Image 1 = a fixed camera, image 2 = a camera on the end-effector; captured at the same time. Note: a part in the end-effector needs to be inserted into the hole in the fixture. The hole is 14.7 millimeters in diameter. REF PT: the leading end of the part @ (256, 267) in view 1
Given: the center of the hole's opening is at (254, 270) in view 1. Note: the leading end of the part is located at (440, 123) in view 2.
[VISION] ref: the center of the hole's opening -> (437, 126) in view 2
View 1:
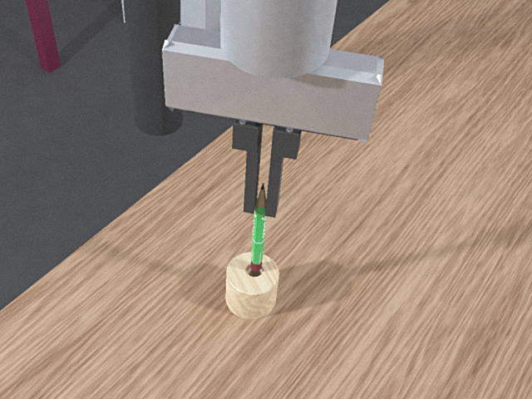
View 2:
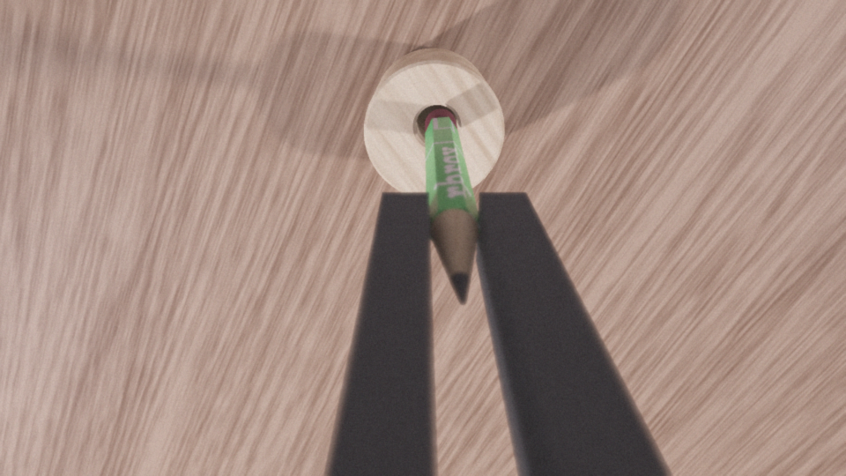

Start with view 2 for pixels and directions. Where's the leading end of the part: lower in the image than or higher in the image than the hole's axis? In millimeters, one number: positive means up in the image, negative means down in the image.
1.6
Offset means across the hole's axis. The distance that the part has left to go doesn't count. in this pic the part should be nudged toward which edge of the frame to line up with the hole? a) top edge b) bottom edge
b
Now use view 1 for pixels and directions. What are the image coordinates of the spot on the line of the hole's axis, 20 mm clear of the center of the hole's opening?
(255, 256)
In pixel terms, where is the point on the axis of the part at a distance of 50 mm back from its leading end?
(259, 232)
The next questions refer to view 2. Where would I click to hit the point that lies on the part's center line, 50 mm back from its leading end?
(446, 169)
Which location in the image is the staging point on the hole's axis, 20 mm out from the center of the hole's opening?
(438, 142)
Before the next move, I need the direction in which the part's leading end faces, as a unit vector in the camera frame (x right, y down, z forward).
[0.00, -0.43, 0.90]
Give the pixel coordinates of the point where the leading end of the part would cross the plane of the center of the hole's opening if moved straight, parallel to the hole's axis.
(440, 122)
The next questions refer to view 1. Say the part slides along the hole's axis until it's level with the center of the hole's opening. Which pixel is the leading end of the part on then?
(255, 268)
